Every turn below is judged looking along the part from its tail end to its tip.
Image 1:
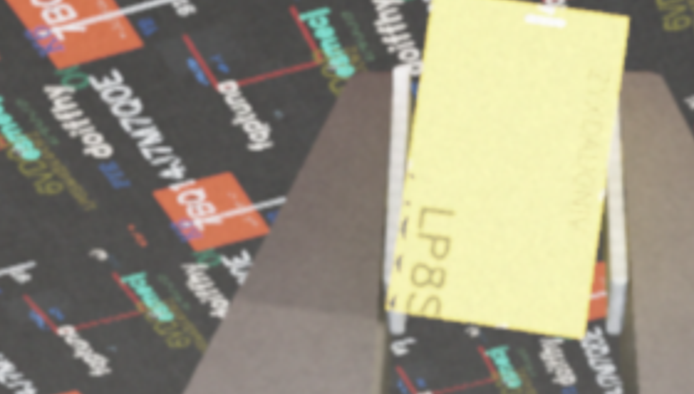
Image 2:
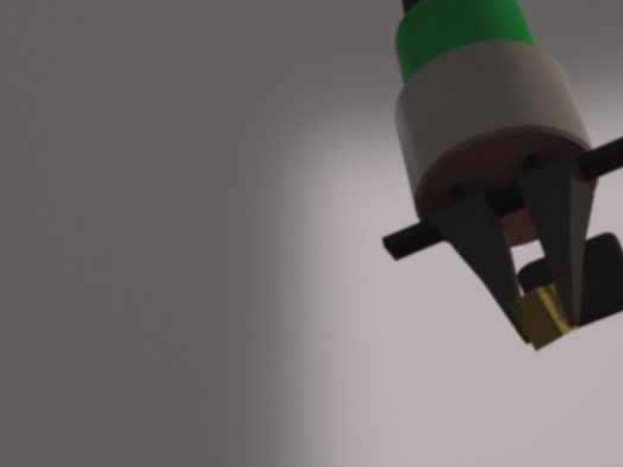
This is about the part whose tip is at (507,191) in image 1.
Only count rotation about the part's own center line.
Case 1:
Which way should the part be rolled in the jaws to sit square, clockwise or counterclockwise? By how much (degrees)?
counterclockwise, 8°

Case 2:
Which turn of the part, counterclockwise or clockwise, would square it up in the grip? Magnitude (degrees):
counterclockwise, 8°
